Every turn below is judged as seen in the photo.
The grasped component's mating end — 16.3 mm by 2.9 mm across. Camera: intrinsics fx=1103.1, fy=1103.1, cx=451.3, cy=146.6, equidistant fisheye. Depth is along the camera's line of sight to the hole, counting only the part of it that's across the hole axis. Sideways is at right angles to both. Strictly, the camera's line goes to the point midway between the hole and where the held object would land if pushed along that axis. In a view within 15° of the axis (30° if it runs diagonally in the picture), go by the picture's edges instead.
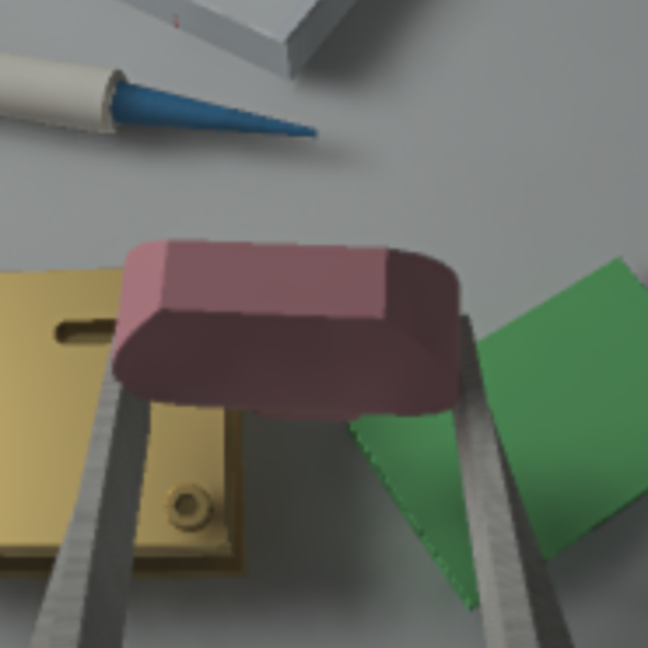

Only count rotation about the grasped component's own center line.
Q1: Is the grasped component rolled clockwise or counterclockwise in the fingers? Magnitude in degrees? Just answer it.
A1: clockwise, 5 degrees
